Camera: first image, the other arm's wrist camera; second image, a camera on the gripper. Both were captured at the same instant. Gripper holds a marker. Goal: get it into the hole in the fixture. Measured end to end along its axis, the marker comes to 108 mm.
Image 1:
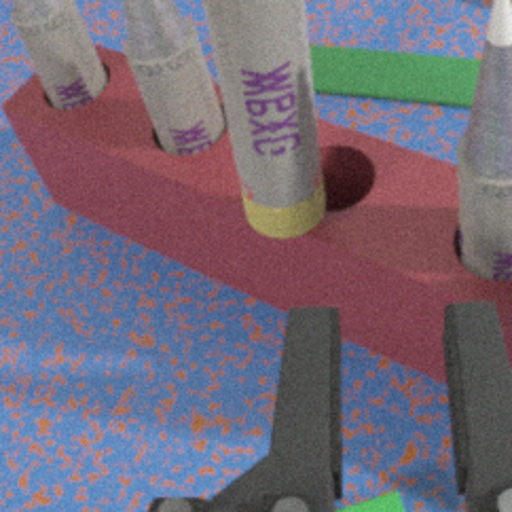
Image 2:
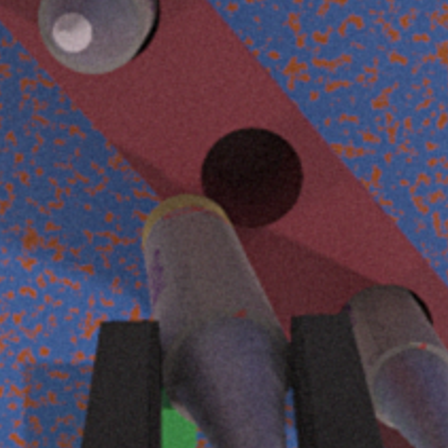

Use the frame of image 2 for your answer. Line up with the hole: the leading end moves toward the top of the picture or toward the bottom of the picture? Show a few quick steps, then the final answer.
Leading end at (186, 236), hole at (251, 178)
Gap along the axis ≈ 6.7 mm
Pushed straight in, it lands at (186, 228)
Its miss has a component of 49.2 px toward the bottom of the picture
Scale that way ≈ 4.79 px/mm
Offset = 49.2 / 4.79 = 10.3 mm
Answer: up

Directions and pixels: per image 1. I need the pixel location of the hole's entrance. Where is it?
(331, 177)

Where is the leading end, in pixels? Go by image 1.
(285, 209)

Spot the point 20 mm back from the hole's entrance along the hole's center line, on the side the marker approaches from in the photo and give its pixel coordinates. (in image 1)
(318, 118)

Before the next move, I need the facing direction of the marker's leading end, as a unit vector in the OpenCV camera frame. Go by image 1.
[0.01, 0.63, 0.77]

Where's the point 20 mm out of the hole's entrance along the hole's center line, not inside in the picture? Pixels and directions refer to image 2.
(258, 201)

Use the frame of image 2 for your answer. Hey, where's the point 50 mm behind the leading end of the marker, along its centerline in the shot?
(213, 321)

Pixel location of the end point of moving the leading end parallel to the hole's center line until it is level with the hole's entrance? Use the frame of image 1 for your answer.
(291, 228)

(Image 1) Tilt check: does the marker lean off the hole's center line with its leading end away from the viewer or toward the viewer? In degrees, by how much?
toward, 1°
